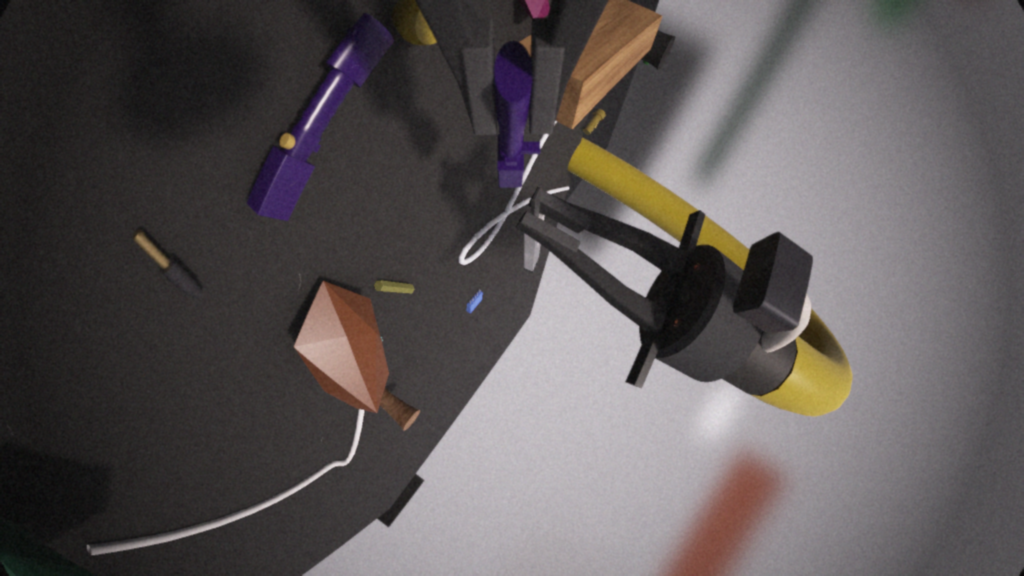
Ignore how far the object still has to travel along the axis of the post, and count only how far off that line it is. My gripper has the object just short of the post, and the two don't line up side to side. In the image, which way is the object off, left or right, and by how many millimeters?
Left, 11.6 mm
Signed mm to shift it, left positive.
-11.6 mm
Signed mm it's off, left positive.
11.6 mm
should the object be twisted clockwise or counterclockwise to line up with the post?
clockwise
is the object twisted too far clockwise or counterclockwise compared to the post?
counterclockwise
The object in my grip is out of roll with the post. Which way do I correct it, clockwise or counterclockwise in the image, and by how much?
Clockwise, by 24°.
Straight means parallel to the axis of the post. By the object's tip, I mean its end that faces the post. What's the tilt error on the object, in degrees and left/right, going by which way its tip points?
3° left
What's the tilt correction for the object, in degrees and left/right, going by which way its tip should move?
3° right
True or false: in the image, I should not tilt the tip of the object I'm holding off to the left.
True
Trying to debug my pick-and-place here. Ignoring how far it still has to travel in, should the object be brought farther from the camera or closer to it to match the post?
Closer
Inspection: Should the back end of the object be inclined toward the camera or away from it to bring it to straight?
The back end should be inclined 9° away from the camera.
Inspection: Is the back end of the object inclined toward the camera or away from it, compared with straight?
The back end is inclined 9° toward the camera.
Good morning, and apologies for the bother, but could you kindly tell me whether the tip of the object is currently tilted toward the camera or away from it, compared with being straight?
Away
